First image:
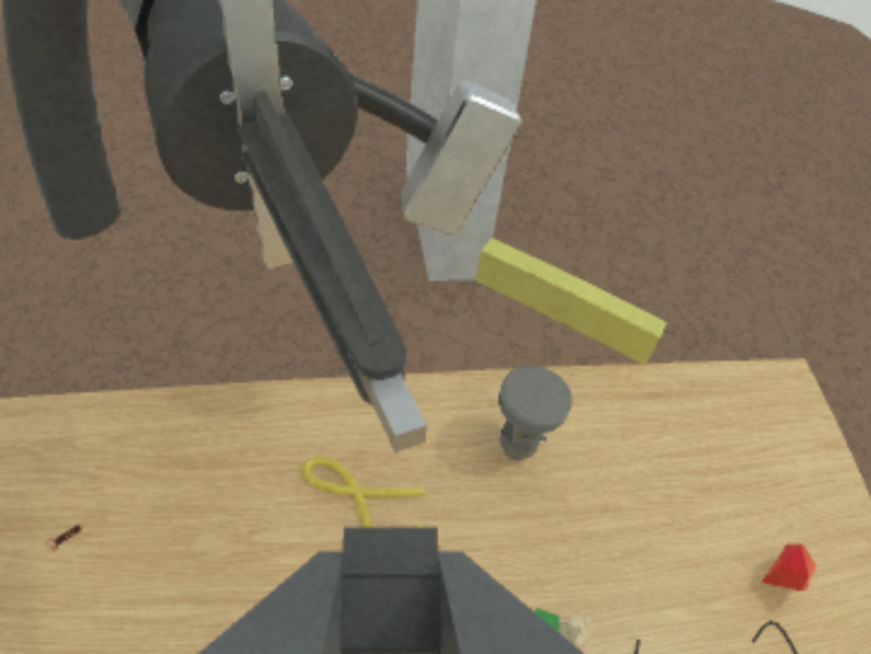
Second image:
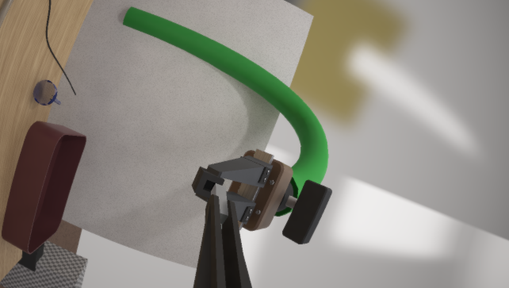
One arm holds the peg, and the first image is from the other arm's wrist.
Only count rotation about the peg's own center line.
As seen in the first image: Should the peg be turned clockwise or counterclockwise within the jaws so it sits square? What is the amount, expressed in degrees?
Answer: 0°

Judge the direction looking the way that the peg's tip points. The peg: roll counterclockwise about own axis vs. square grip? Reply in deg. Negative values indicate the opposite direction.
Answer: 0
